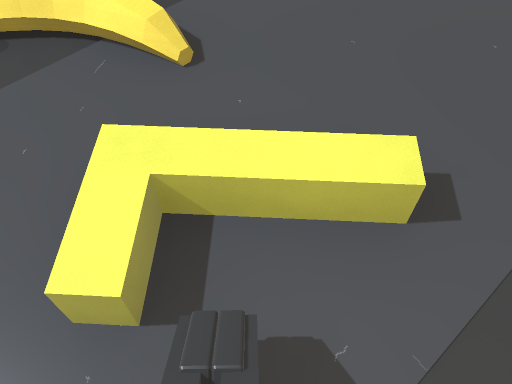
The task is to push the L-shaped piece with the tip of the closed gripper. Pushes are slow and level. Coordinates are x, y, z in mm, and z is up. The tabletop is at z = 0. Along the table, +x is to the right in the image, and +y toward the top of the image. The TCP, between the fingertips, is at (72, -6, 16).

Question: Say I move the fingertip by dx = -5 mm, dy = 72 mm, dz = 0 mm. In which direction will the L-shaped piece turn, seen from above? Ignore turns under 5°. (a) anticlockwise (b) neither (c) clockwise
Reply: b
